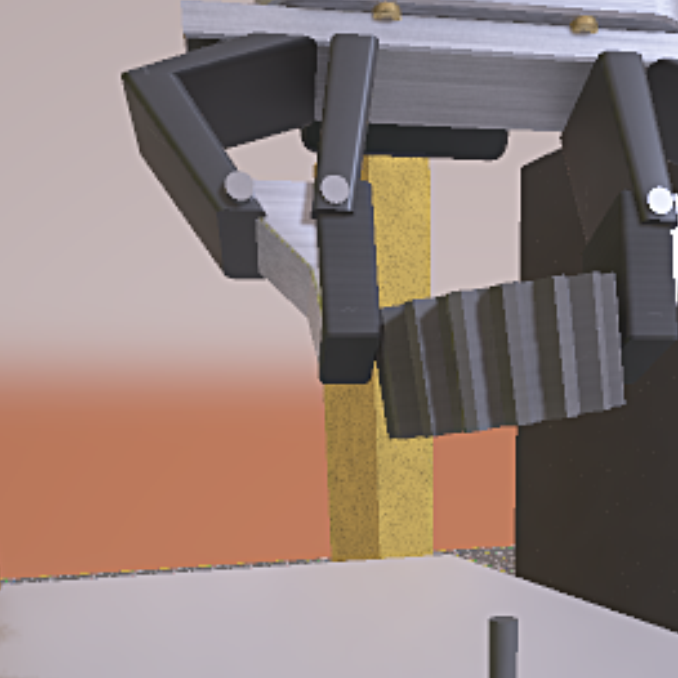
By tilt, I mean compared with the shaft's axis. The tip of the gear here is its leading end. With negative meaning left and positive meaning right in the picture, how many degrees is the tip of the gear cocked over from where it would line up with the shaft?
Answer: 8°

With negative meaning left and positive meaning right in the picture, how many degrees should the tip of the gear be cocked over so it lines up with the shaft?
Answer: -8°

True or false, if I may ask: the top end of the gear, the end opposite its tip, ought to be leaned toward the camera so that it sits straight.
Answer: False
